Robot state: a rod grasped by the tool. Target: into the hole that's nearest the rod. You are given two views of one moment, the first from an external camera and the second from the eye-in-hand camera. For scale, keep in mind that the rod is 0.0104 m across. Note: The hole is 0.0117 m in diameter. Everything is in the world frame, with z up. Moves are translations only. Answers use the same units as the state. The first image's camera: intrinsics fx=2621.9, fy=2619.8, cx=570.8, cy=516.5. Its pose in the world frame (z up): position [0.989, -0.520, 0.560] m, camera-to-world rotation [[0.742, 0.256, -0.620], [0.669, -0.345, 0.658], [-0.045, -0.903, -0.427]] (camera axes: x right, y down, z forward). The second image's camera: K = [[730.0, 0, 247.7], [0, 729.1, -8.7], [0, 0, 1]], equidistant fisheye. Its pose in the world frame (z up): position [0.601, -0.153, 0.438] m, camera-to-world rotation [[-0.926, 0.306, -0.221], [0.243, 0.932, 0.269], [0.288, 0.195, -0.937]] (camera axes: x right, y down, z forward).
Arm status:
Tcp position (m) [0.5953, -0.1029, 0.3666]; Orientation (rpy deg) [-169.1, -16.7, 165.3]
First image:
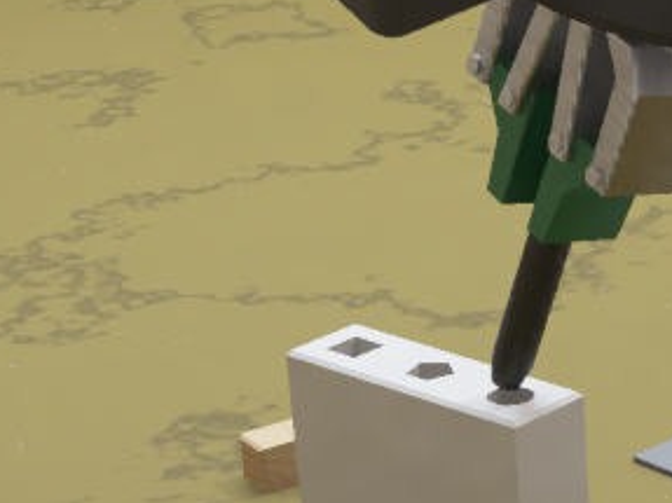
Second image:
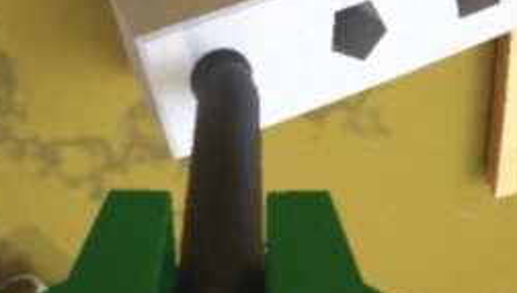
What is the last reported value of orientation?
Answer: [-169.1, -16.7, 165.3]

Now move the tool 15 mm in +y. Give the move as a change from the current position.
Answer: [0.0000, 0.0150, 0.0000]
